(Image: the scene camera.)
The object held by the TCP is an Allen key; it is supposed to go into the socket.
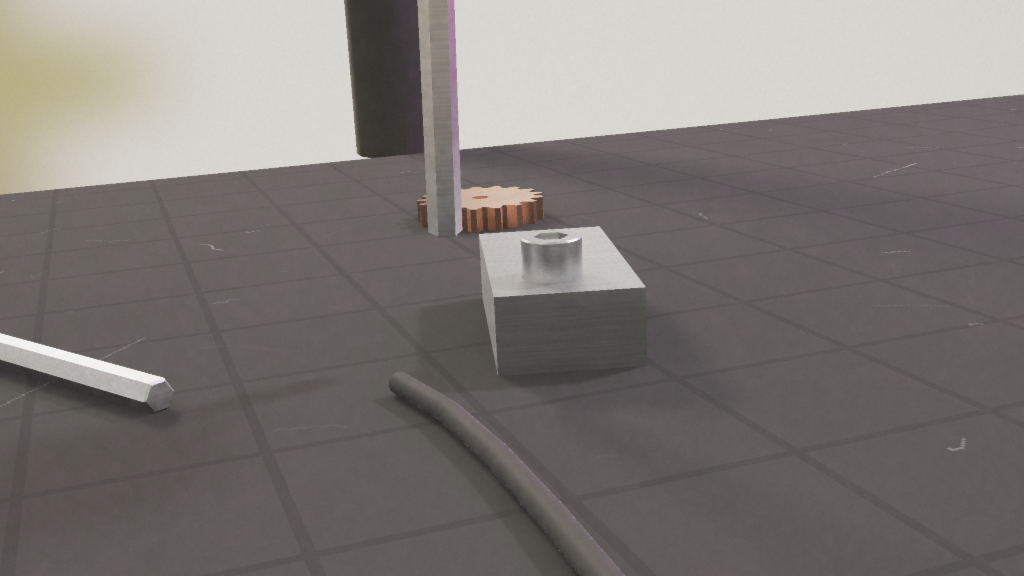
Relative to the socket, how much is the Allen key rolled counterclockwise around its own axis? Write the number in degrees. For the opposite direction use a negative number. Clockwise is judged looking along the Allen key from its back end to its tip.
5
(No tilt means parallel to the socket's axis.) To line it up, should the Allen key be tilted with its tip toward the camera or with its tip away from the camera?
Tilt it 6° with its tip toward the camera.
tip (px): (445, 233)
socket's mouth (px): (551, 235)
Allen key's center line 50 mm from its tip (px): (437, 25)
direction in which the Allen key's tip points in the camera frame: [0.02, 0.93, 0.36]
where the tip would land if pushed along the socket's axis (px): (445, 241)
